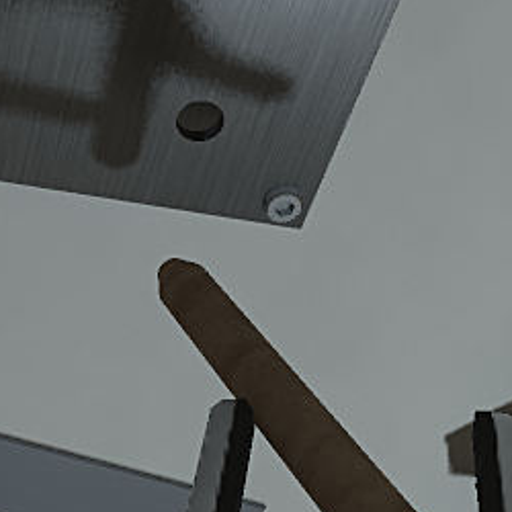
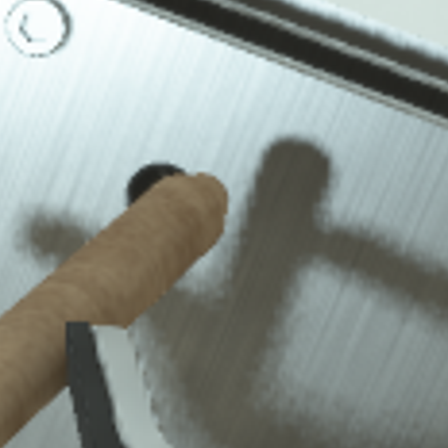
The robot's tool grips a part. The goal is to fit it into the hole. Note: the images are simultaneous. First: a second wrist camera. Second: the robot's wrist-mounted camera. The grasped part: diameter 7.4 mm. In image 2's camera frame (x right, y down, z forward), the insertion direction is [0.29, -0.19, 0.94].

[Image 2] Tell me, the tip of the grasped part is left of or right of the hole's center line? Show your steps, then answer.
Tip at (206, 195), hole at (161, 198)
Gap along the axis ≈ 26.8 mm
Pushed straight in, it lands at (236, 135)
Its miss has a component of 72.9 px right
Scale that way ≈ 9.86 px/mm
Offset = 72.9 / 9.86 = 7.4 mm
=> right
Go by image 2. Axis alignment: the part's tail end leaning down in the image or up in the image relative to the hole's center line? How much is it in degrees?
down, 10 degrees
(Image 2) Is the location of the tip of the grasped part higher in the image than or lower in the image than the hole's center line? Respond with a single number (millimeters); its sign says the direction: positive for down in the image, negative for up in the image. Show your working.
Tip at (206, 195), hole at (161, 198)
Gap along the axis ≈ 26.8 mm
Pushed straight in, it lands at (236, 135)
Its miss has a component of 67.2 px up in the image
Scale that way ≈ 9.44 px/mm
Offset = 67.2 / 9.44 = 7.1 mm
=> -7.1
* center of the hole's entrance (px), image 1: (200, 121)
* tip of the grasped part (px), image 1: (172, 271)
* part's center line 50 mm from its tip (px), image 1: (348, 487)
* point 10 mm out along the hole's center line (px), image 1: (207, 157)
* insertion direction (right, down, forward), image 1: [-0.21, -0.61, 0.76]
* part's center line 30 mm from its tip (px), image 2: (51, 334)
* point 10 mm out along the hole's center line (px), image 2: (147, 221)
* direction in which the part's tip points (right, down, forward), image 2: [0.54, -0.33, 0.77]
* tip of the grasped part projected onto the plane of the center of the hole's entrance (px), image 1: (156, 162)
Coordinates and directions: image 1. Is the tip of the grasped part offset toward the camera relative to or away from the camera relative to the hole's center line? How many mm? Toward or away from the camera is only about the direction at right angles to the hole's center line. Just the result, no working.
away, 6.5 mm
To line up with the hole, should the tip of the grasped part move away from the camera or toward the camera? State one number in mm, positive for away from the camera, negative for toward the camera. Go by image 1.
-6.5
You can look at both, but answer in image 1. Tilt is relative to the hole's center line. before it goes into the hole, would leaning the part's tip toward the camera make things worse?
no
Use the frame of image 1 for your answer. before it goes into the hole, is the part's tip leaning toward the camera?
no
